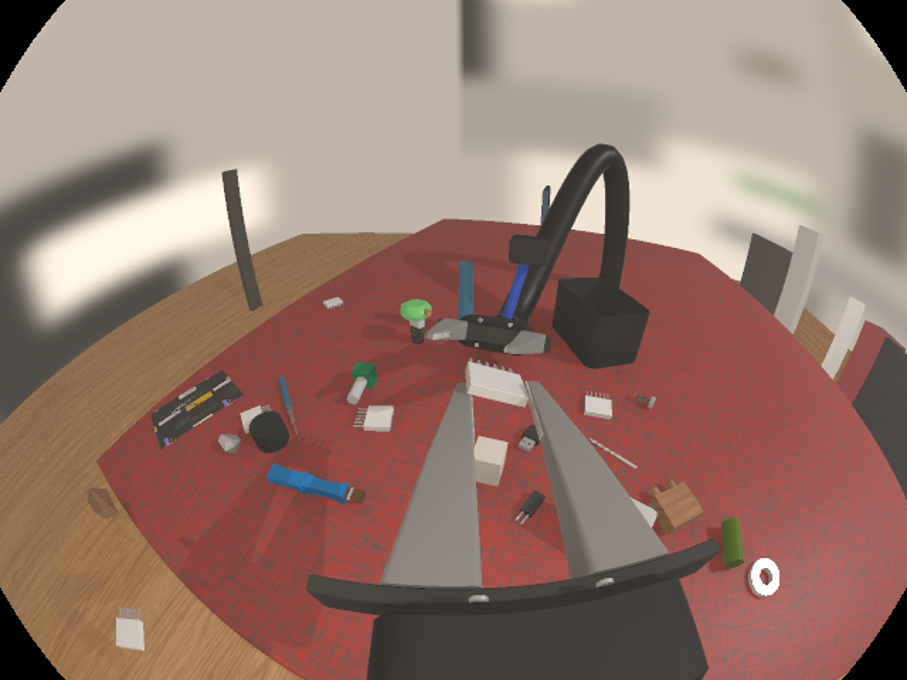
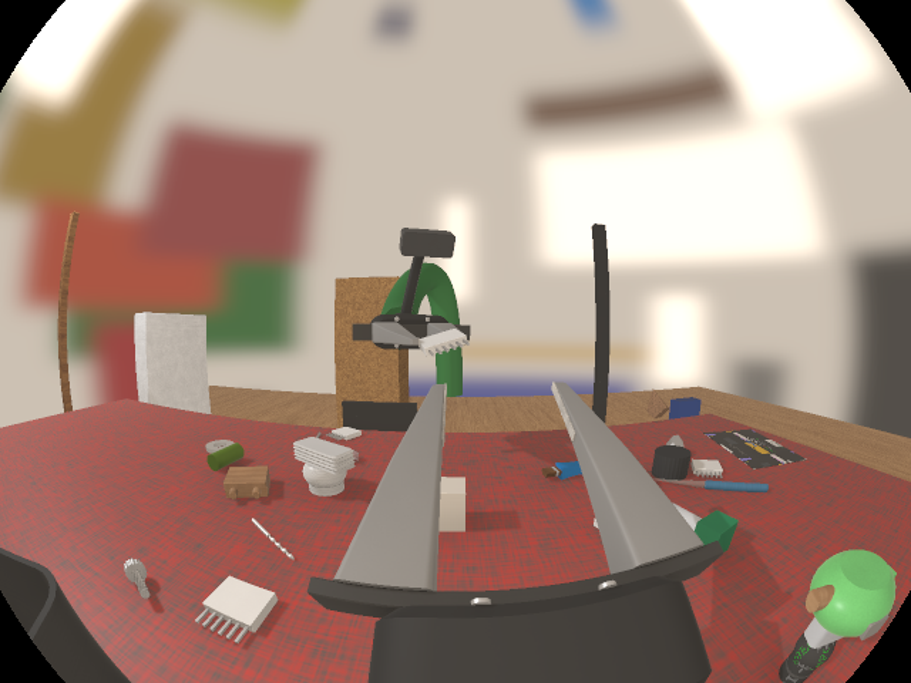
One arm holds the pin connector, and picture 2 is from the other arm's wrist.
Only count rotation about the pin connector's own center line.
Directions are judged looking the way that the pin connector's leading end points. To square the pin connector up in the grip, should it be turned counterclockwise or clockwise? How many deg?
Counterclockwise, 17°

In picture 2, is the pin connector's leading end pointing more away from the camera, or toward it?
Toward

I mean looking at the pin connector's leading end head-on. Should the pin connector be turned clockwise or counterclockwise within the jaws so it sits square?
Clockwise
